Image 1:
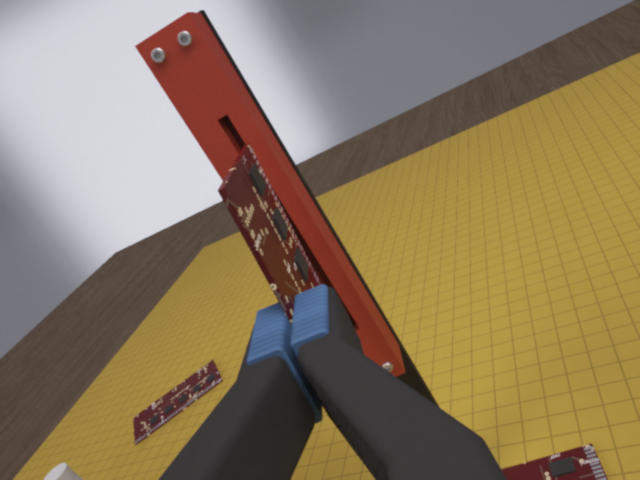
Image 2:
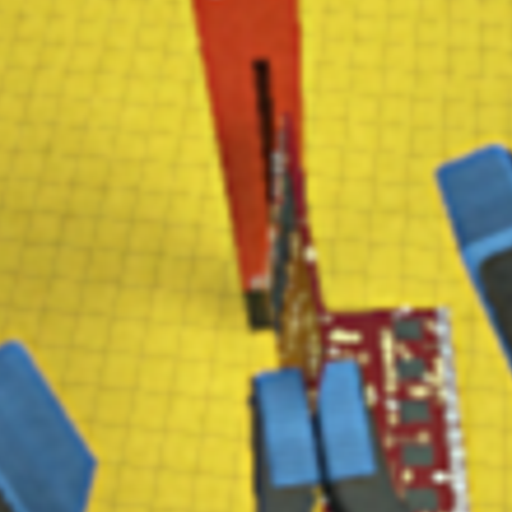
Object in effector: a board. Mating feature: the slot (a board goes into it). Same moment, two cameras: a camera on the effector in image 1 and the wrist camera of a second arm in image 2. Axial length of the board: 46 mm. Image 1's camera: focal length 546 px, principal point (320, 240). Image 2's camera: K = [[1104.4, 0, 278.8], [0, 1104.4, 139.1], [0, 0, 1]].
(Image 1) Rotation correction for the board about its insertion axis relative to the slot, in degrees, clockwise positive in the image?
-5

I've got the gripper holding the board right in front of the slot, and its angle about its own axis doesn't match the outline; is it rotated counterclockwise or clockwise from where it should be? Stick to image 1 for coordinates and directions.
It's rotated 5° clockwise from where it should be.

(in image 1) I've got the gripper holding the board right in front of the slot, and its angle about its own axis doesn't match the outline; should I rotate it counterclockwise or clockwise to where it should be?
Rotate it 5° counterclockwise.

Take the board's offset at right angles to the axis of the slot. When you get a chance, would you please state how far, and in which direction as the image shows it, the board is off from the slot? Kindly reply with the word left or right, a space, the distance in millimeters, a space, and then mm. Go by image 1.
right 5 mm

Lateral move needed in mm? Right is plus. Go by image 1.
-5 mm

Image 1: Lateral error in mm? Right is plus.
5 mm

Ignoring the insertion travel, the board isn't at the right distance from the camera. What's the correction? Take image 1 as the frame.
Bring it closer to the camera.

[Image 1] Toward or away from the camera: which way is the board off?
Away from the camera

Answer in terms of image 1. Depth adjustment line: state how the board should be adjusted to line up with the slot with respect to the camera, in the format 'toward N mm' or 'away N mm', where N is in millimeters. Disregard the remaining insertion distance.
toward 7 mm
